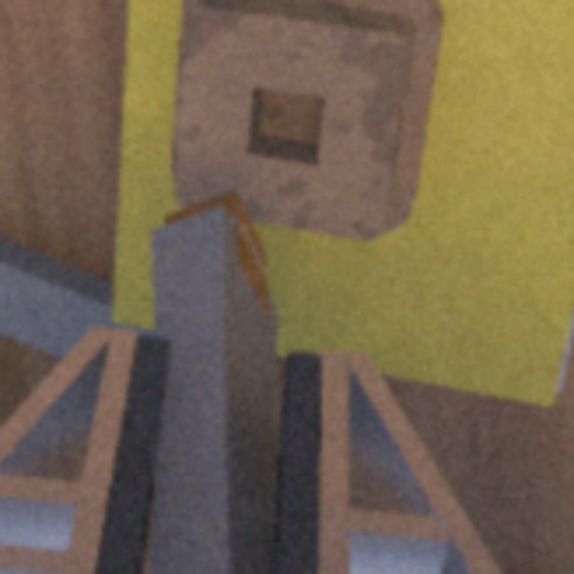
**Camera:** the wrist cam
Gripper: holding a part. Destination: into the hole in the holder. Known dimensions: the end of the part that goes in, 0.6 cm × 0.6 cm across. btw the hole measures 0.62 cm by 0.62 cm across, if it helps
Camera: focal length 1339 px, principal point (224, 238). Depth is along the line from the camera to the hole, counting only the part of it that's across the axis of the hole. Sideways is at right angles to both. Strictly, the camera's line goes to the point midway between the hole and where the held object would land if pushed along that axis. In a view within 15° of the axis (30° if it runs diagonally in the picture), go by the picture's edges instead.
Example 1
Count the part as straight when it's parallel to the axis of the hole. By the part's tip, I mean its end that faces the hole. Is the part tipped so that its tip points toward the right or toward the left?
Its tip points toward the left.
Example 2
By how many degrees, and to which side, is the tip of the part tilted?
19° to the left
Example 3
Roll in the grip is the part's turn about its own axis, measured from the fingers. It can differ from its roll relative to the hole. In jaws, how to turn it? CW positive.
+27°
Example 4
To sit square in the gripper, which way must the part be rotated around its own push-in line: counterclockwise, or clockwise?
It must be rotated clockwise, by 27 degrees.
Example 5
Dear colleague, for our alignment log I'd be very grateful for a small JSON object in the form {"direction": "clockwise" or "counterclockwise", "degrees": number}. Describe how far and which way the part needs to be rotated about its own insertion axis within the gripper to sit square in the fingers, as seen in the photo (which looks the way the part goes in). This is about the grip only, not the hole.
{"direction": "clockwise", "degrees": 27}
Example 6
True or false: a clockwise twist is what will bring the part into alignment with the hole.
True
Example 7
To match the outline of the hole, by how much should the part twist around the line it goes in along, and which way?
Clockwise, 26°.
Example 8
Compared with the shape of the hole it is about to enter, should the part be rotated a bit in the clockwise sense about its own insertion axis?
Yes
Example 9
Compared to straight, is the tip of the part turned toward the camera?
Yes
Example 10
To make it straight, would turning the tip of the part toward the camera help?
No
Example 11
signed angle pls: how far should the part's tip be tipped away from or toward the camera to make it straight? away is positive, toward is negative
+6°
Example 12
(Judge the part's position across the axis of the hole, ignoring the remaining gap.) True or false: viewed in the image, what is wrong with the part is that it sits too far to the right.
False
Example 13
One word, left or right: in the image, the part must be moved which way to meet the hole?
right
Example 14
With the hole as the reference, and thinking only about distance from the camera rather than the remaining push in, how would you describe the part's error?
Further from the camera than the target
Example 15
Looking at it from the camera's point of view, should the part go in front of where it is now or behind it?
front
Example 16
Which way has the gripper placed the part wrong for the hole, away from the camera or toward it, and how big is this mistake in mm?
Away from the camera, 5 mm.
